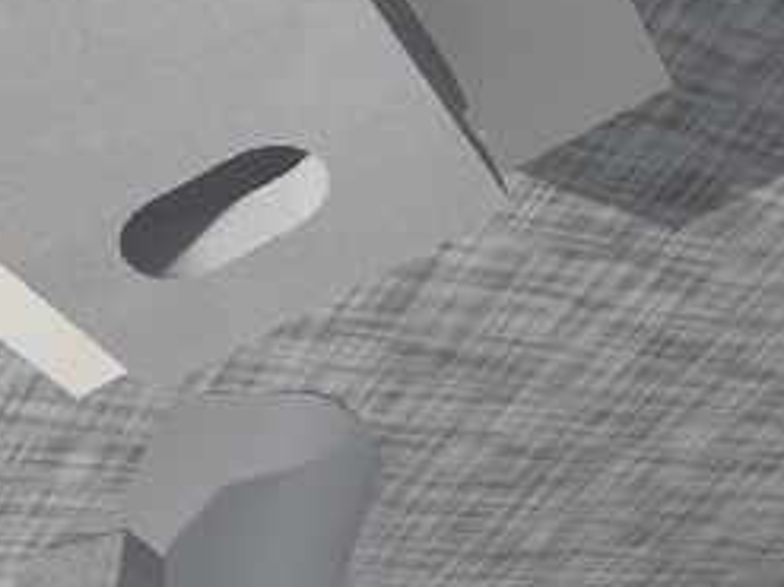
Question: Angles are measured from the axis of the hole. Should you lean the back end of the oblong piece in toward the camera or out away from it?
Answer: away

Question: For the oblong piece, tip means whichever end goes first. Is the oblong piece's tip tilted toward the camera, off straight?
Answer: No.

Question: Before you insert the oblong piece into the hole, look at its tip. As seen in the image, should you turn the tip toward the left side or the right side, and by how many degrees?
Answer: The left side, 31 degrees

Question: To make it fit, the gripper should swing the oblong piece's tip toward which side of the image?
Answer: Left

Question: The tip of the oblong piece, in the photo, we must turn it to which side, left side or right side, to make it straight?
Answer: left

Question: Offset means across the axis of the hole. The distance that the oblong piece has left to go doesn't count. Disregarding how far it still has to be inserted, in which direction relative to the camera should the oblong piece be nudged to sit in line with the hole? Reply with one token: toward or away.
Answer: away

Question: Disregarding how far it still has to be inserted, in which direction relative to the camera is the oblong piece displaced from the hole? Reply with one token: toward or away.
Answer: toward
